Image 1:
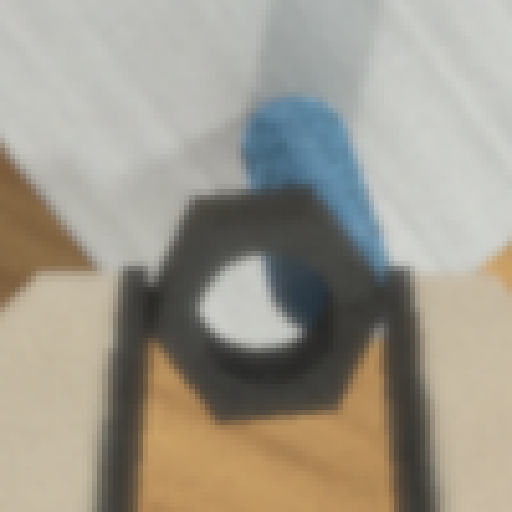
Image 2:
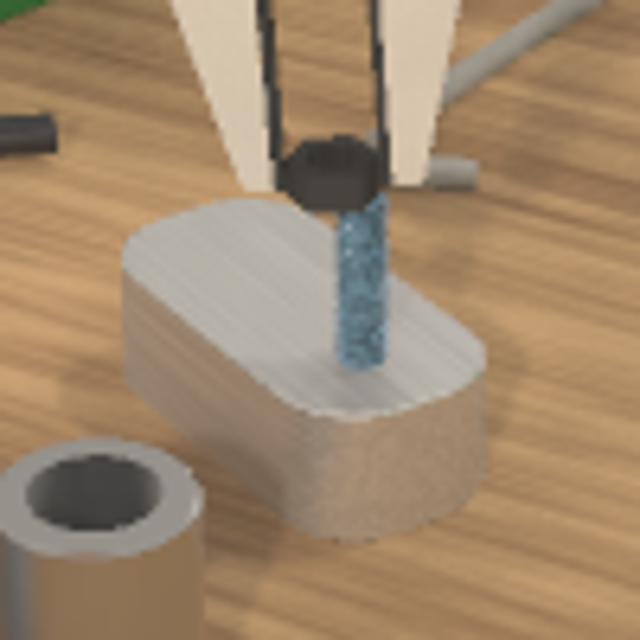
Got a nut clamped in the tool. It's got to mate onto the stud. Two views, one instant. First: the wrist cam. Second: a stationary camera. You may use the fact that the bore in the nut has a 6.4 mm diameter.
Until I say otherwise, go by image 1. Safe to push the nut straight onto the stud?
No. Shift the nut 3.2 mm right and 0.8 mm farther from the camera. Then push it straight on.
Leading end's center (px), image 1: [260, 283]
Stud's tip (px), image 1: [330, 281]
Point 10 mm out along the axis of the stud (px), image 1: [350, 357]
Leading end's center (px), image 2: [333, 195]
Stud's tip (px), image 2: [362, 197]
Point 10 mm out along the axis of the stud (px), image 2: [363, 118]
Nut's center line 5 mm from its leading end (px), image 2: [333, 156]
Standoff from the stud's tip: 0.2 mm
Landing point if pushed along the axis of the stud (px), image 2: [333, 196]
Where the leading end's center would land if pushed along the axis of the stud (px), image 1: [260, 282]
